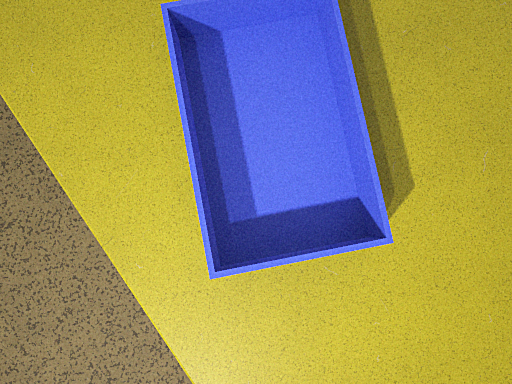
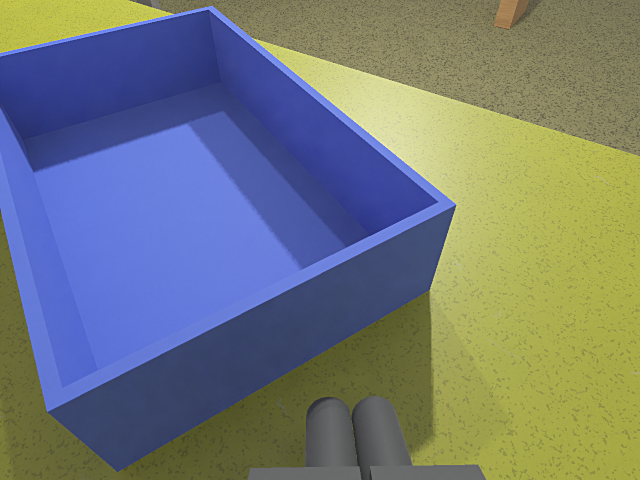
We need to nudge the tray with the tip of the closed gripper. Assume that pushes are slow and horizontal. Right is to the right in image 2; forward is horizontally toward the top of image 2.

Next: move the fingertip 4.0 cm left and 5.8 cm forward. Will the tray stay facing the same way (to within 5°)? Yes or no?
Yes

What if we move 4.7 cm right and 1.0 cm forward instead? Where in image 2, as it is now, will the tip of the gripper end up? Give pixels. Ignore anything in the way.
(503, 382)

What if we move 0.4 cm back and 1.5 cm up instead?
(354, 406)
